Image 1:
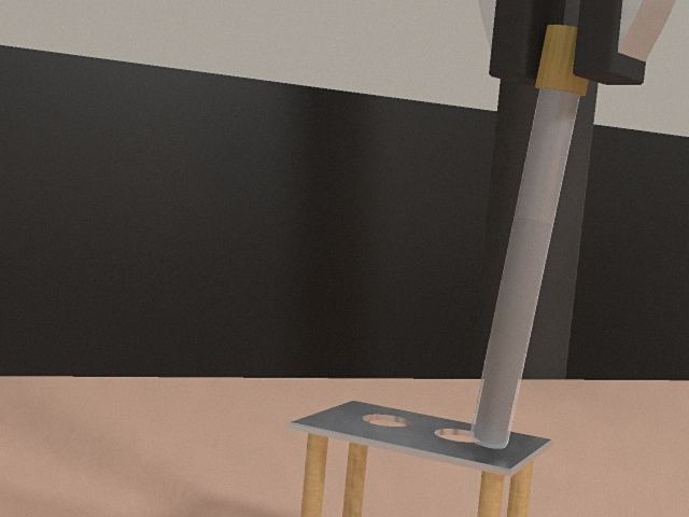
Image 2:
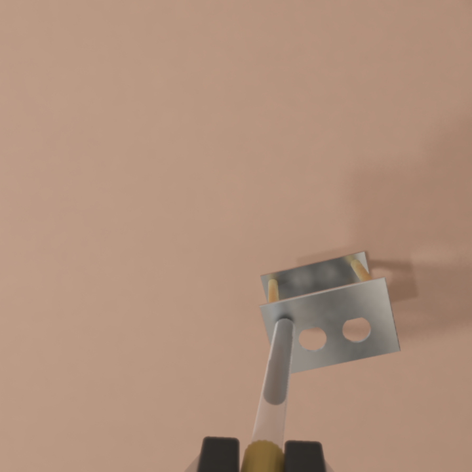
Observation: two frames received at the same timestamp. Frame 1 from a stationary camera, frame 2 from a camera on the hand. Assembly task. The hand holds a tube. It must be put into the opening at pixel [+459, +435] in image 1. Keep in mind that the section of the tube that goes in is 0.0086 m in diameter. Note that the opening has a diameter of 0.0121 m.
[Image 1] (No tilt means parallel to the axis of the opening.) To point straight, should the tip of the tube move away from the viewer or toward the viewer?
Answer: toward
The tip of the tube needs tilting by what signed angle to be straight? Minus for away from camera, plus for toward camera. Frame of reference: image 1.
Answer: +3°
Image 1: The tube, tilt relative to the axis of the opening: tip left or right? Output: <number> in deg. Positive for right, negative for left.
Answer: -5
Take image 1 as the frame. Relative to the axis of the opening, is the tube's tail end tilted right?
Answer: yes
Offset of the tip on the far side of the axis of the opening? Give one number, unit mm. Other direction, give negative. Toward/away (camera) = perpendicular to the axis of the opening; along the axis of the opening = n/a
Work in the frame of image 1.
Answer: -12.0
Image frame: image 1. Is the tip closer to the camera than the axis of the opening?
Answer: yes
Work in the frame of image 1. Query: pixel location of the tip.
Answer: (488, 442)
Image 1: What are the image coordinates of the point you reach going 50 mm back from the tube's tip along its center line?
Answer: (532, 225)
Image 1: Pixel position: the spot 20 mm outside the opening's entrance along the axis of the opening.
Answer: (468, 352)
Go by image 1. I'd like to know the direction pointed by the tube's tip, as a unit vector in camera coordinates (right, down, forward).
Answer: [-0.17, 0.97, 0.14]
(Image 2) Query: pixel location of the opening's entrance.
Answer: (312, 339)
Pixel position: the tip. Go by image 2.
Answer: (285, 326)
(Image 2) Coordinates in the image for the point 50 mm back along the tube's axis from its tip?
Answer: (274, 393)
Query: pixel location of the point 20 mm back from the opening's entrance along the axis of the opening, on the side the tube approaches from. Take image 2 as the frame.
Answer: (317, 362)
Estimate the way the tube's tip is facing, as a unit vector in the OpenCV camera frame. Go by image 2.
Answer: [0.17, -0.23, 0.96]
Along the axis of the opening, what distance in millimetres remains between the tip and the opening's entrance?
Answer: 2.0 mm
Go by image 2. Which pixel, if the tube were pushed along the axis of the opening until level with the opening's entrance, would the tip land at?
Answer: (285, 324)
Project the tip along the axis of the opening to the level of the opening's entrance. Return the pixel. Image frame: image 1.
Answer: (487, 451)
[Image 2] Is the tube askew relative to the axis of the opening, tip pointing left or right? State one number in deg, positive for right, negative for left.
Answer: 6
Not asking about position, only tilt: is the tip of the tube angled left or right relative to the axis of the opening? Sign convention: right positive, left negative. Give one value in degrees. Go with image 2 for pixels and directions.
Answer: 6
